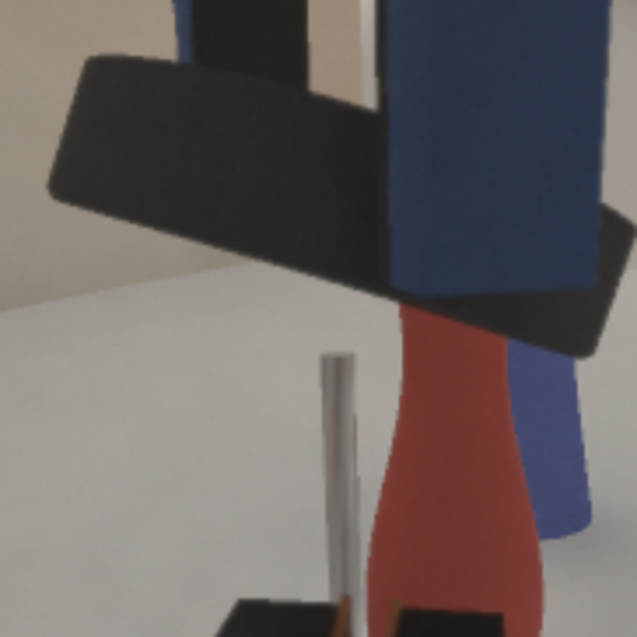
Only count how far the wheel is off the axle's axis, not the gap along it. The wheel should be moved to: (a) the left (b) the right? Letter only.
b
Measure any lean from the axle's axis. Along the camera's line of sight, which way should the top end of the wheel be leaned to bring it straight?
Toward the camera
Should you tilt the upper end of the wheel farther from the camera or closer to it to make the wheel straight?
closer
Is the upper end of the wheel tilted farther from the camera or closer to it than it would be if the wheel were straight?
farther
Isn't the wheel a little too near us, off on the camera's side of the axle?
Yes
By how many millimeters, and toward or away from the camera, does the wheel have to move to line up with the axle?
28.7 mm away from the camera.
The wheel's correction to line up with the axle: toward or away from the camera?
Away
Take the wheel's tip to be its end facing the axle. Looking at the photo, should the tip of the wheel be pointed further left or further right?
It should be pointed further right.
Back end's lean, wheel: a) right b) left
a
